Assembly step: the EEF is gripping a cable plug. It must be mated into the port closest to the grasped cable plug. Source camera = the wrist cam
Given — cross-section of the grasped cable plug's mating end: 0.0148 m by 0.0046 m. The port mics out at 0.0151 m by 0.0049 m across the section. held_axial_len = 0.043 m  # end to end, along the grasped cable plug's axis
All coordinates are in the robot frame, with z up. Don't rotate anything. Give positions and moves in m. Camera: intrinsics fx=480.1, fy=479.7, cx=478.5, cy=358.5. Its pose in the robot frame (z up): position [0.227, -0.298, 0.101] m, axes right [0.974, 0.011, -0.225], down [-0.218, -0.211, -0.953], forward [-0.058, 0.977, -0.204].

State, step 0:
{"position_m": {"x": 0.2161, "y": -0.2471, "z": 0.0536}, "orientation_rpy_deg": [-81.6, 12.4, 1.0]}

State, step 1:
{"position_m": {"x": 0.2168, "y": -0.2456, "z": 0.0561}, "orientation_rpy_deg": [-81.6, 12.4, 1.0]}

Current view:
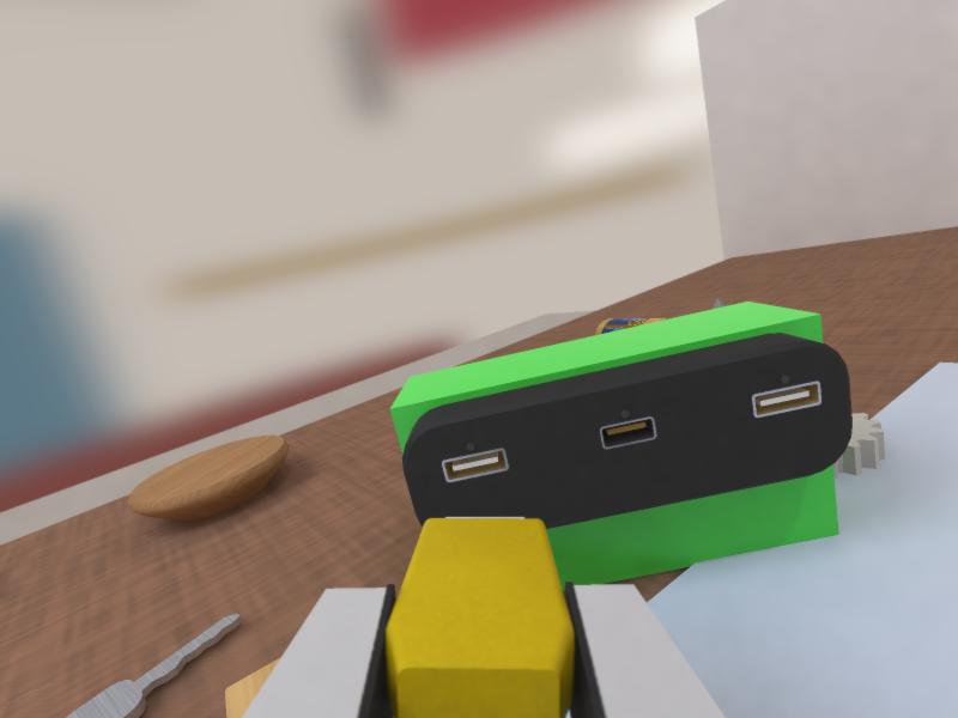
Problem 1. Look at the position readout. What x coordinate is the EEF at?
0.2168
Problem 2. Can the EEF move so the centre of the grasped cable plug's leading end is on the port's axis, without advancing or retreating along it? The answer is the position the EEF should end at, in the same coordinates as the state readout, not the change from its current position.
{"x": 0.2140, "y": -0.2456, "z": 0.0546}
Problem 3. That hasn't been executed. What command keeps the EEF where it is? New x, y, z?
{"x": 0.2168, "y": -0.2456, "z": 0.0561}
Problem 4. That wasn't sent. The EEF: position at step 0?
{"x": 0.2161, "y": -0.2471, "z": 0.0536}
